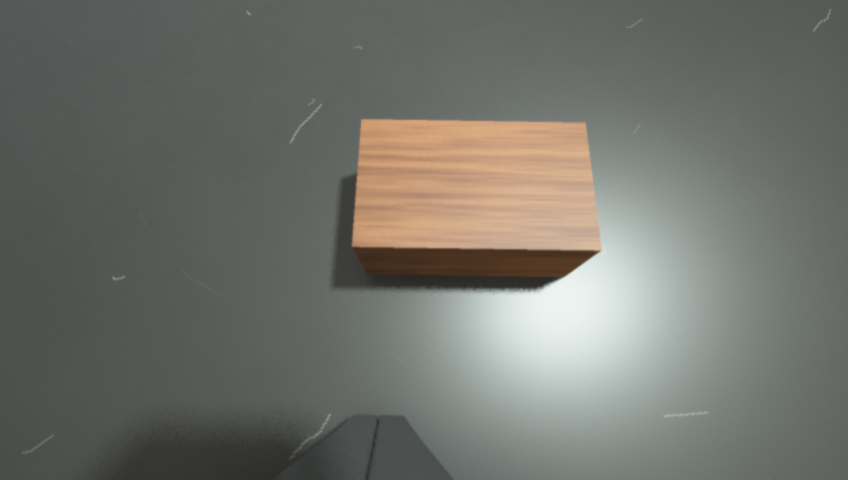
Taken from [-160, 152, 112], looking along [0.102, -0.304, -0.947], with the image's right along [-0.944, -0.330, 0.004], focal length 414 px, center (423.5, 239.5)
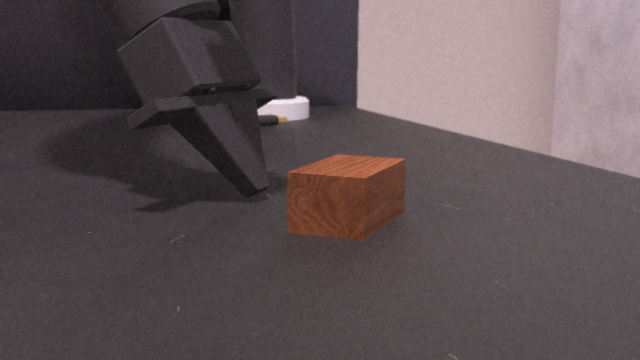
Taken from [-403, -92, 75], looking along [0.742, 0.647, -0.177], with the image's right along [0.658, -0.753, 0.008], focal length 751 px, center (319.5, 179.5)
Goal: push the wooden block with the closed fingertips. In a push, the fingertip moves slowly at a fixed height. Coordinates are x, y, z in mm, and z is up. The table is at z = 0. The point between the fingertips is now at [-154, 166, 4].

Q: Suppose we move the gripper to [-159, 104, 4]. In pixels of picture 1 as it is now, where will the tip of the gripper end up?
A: [475, 210]

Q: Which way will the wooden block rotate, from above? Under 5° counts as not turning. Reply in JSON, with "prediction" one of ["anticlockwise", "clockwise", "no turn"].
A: {"prediction": "no turn"}

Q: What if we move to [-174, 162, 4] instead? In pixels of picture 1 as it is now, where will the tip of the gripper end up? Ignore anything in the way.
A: [464, 444]
